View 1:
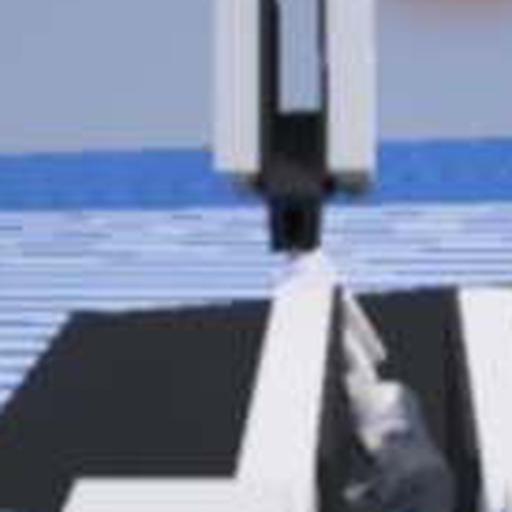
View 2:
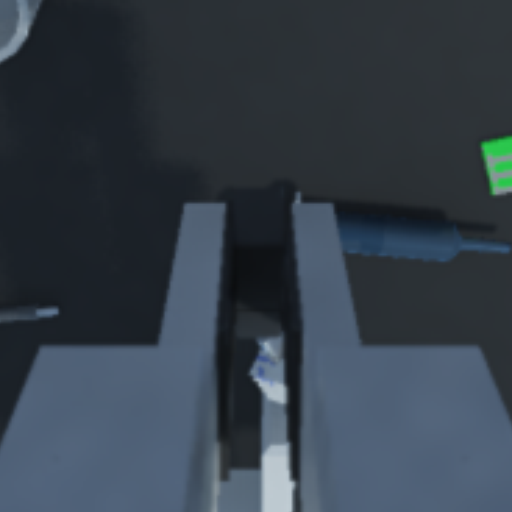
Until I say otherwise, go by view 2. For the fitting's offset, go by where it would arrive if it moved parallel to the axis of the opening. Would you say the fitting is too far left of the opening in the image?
No
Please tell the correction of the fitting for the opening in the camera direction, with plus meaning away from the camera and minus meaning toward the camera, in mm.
-1 mm
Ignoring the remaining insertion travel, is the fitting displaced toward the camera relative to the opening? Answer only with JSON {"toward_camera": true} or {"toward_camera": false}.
{"toward_camera": false}
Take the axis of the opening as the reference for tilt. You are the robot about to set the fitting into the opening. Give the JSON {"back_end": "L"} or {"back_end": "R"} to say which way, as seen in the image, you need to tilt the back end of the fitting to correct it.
{"back_end": "L"}
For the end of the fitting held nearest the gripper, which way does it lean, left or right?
right
